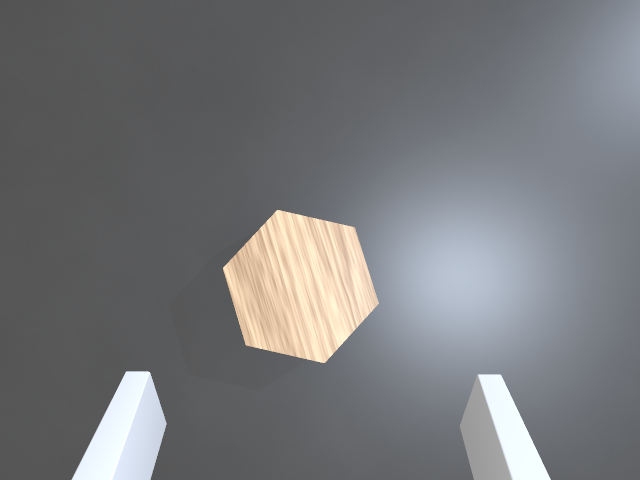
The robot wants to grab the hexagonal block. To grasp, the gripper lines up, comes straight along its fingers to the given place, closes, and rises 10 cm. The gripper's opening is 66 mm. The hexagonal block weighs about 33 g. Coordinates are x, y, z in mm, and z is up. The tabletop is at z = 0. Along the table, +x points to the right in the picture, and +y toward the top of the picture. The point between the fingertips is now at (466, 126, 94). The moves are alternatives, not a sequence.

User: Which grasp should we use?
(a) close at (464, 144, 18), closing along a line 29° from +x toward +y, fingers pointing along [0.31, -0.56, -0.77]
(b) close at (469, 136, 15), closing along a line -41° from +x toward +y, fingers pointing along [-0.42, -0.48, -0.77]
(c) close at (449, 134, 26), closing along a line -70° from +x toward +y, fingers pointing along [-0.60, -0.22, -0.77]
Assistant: (a)

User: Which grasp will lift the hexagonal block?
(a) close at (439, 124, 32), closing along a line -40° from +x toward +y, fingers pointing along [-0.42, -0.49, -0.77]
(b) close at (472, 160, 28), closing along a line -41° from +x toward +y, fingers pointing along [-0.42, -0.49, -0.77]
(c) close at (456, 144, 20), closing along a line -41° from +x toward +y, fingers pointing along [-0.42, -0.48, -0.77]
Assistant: (c)

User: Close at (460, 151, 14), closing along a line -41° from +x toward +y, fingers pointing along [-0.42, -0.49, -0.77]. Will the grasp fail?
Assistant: No.

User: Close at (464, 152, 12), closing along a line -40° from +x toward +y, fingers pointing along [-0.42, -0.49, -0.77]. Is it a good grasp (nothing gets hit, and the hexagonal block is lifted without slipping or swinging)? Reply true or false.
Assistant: true

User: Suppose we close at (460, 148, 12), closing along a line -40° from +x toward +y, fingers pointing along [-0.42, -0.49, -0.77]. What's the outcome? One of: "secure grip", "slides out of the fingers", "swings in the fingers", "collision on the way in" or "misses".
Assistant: secure grip

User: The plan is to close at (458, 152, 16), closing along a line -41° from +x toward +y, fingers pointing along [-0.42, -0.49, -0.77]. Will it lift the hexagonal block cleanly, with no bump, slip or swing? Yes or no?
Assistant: Yes

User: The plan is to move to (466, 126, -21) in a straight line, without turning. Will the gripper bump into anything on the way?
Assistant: Yes.
